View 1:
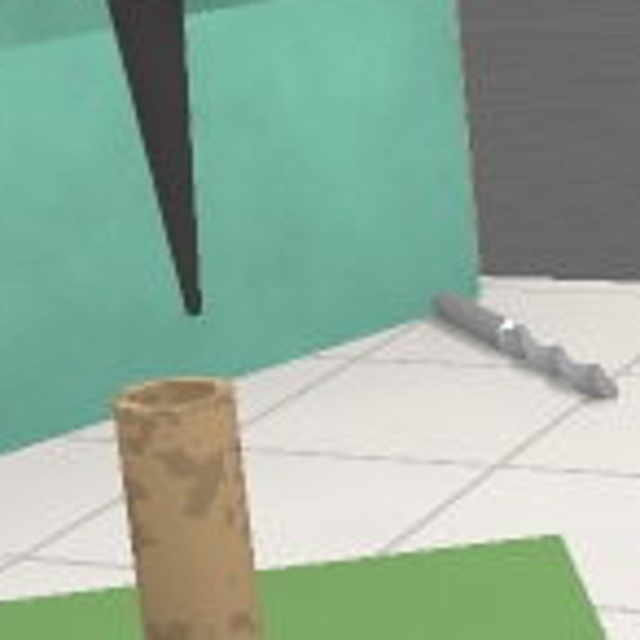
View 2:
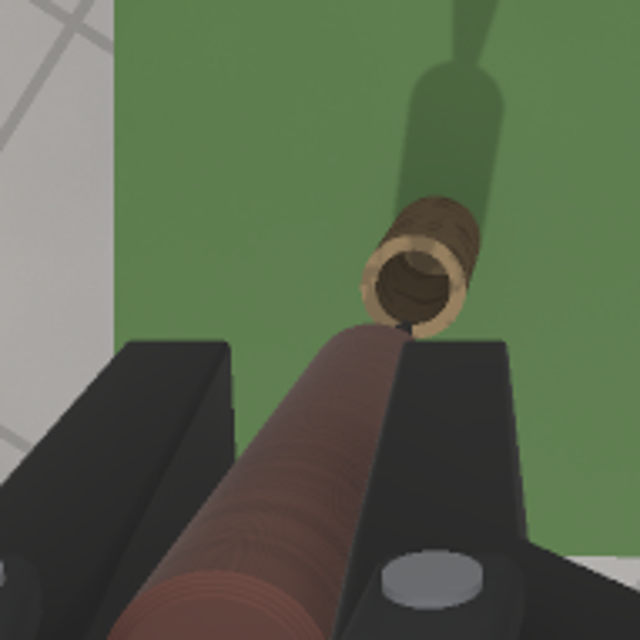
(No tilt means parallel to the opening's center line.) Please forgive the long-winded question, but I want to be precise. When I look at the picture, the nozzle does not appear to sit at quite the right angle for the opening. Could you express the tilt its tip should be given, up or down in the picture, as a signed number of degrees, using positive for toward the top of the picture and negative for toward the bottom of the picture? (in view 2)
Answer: +1.9°
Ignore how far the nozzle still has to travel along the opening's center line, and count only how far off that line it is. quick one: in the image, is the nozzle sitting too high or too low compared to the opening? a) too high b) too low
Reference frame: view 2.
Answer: b
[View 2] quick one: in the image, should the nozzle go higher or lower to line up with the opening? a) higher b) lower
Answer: a
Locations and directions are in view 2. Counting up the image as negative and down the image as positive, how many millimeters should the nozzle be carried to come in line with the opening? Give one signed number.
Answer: -3 mm
